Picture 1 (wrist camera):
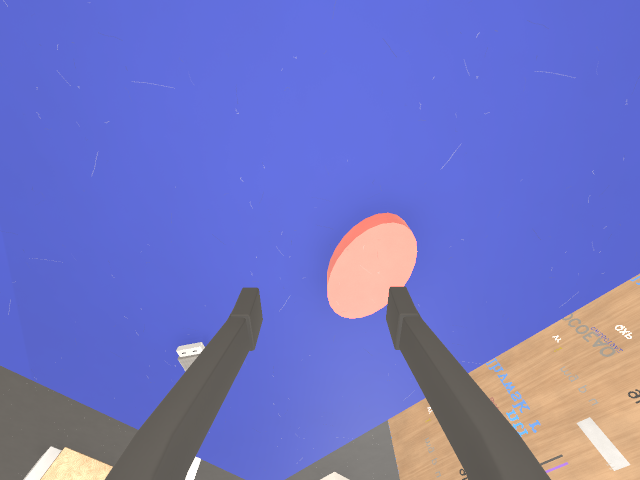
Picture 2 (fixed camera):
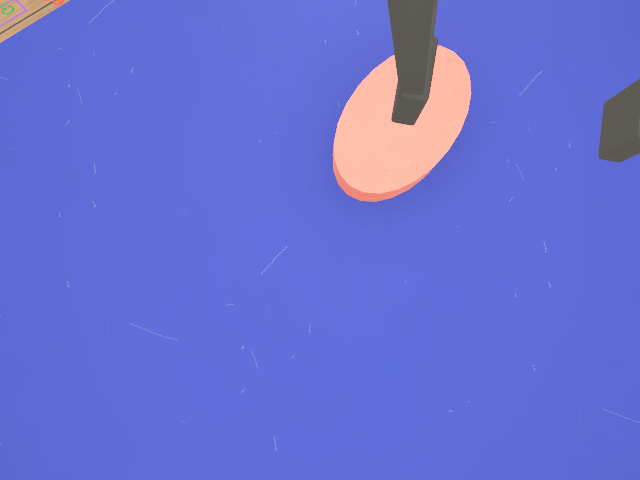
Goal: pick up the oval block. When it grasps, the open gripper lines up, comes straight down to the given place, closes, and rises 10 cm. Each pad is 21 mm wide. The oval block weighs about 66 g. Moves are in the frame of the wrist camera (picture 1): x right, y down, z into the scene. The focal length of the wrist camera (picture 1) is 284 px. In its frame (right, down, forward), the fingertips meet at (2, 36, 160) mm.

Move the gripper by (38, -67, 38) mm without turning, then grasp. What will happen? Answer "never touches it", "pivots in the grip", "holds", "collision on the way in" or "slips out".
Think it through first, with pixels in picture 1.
Open fingertips: (326, 195) and (428, 194)
Their height above the table: 5 mm
Way in: clear.
Between the pads: nothing. They close 4 mm to the side of it.
Answer: never touches it
